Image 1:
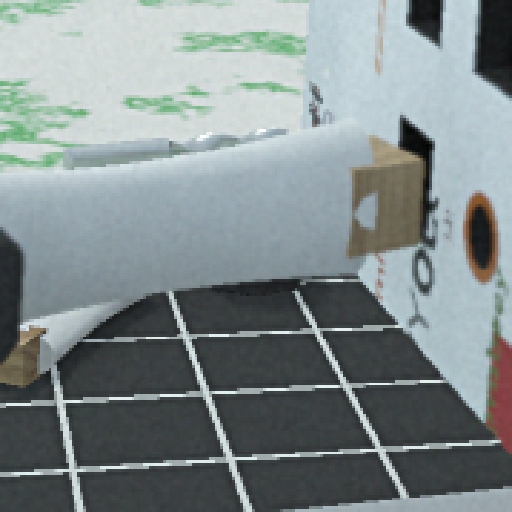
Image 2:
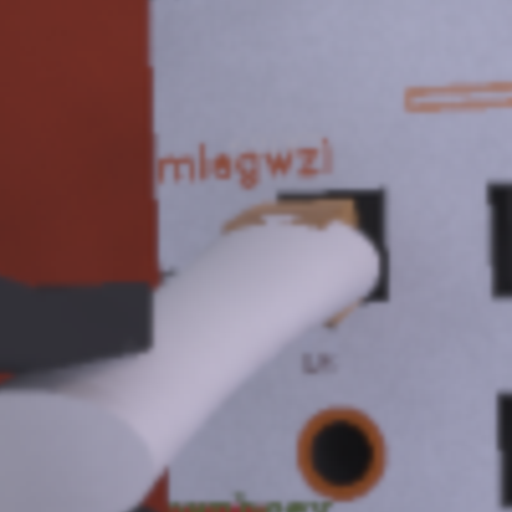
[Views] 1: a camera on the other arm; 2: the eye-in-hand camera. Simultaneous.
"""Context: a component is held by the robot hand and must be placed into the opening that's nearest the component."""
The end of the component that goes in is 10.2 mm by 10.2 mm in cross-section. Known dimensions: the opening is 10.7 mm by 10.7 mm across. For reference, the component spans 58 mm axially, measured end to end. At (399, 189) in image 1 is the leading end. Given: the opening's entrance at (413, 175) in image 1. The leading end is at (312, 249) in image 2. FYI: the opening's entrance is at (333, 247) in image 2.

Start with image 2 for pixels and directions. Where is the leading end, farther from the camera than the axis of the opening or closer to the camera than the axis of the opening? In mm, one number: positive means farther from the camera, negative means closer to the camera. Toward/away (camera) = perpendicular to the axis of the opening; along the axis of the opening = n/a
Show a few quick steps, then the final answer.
Image 2: leading end at (312, 249), opening at (333, 247)
Image 1: leading end at (399, 189), opening at (413, 175)
Let g be the gap along the axis, d the offset away from image 2's camera, and s the offset downward in image 2
s ≈ 0.1 mm
In image 2 it looks 2.1 mm out along the axis: 0.34 g + 0.94 d = 2.1
In image 1 it looks 1.8 mm out along the axis: 0.94 g + 0.11 d - 0.32 s = 1.8
Solving: g = 1.8 mm, d = 1.6 mm
So: 1.6
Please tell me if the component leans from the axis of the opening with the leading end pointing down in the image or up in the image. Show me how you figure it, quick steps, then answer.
Leading end at (312, 249)
50 mm back along its center line: (81, 424)
If it were straight, that would be at (69, 262)
The difference has a component of 163.4 px down in the image
At about 13.79 px/mm, that's 163.4 / 13.79 = 11.8 mm
Its rear end leans asin(11.8 / 50) = 14° that way, so its leading end points up in the image
So: Up
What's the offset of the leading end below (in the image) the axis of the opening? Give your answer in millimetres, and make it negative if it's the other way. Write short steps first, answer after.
Leading end at (312, 249), opening at (333, 247)
Gap along the axis ≈ 1.7 mm
Pushed straight in, it lands at (318, 249)
Its miss has a component of 1.0 px down in the image
Scale that way ≈ 9.89 px/mm
Offset = 1.0 / 9.89 = 0.1 mm
So: 0.1
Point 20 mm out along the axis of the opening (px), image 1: (244, 183)
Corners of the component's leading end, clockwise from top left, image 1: (378, 137), (425, 161), (419, 242), (374, 216)
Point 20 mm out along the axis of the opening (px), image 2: (257, 251)
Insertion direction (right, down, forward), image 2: [0.20, 0.01, 0.98]
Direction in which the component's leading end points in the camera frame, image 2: [0.19, -0.23, 0.95]
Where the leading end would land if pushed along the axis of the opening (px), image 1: (413, 188)
